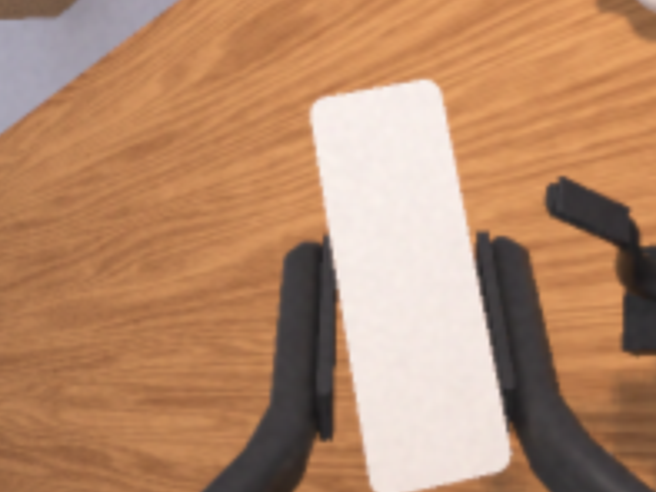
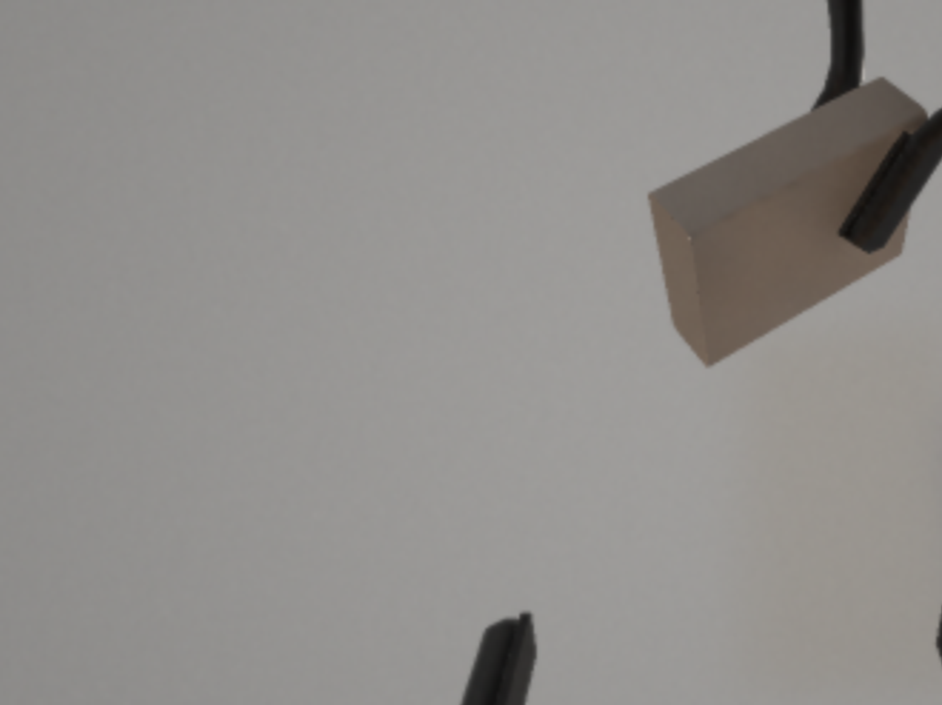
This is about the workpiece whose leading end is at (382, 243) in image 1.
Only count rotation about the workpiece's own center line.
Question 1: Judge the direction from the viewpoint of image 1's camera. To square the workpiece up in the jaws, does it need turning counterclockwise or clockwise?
clockwise
